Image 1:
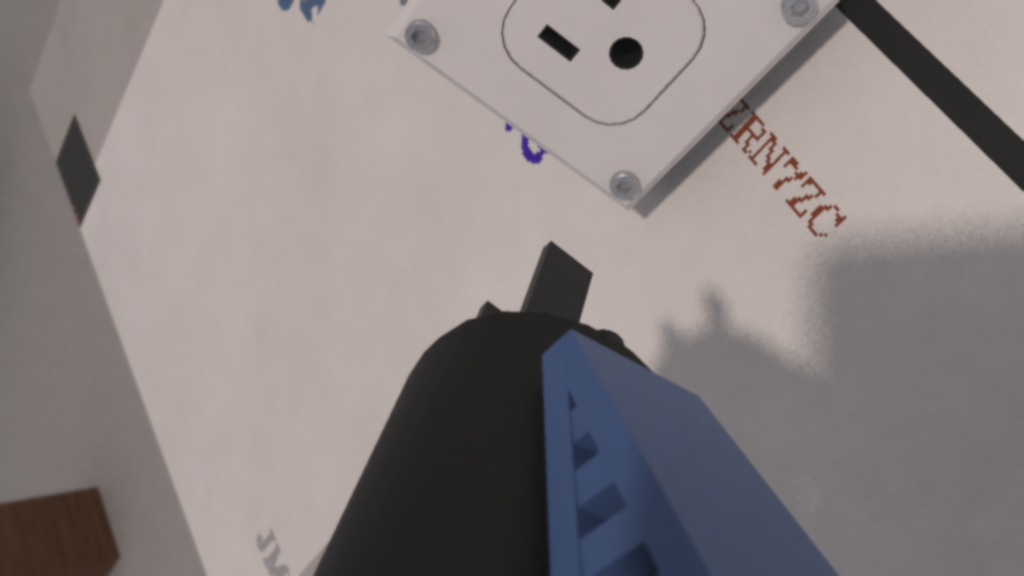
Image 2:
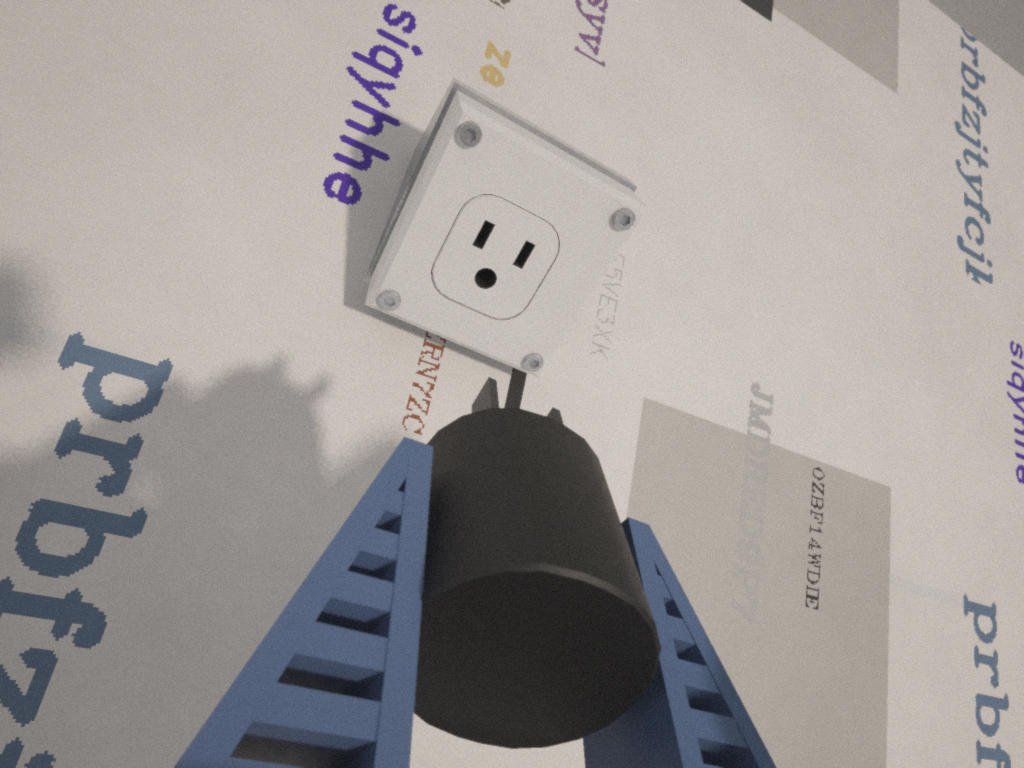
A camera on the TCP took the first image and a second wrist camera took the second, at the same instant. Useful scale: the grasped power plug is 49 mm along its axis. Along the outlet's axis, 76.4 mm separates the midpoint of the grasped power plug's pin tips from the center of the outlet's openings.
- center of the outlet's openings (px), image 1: (601, 34)
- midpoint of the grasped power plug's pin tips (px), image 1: (568, 313)
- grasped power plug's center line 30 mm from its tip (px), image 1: (509, 512)
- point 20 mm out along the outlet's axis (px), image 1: (593, 78)
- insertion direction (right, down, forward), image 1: [0.14, -0.59, 0.79]
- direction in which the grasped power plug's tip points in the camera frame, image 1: [0.24, -0.60, 0.76]
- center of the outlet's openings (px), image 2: (495, 260)
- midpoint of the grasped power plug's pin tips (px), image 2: (501, 429)
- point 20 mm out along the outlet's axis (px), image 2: (501, 289)
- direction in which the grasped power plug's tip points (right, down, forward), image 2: [-0.07, -0.45, 0.89]
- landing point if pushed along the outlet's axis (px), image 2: (476, 268)
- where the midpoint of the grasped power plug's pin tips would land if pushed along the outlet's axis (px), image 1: (606, 62)
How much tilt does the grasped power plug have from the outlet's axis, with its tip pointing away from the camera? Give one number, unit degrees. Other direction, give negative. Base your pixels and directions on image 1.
-2
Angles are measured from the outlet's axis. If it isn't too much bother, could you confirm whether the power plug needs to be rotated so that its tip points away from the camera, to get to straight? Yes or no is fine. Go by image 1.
Yes
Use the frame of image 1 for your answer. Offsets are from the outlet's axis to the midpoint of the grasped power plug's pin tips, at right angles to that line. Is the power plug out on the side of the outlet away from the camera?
Yes
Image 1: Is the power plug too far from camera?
Yes
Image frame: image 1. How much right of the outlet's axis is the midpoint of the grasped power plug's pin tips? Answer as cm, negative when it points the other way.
0.18
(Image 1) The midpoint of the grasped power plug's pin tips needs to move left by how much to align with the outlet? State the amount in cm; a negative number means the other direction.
0.18
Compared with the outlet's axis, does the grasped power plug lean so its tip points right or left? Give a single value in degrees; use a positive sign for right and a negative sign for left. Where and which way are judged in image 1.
5
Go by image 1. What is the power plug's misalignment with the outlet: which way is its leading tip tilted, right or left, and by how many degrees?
Right, 5 degrees
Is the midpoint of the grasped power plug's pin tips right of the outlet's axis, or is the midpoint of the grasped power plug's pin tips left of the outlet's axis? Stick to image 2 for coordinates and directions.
left
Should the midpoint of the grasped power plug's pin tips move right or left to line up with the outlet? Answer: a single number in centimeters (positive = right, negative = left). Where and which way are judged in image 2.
0.55
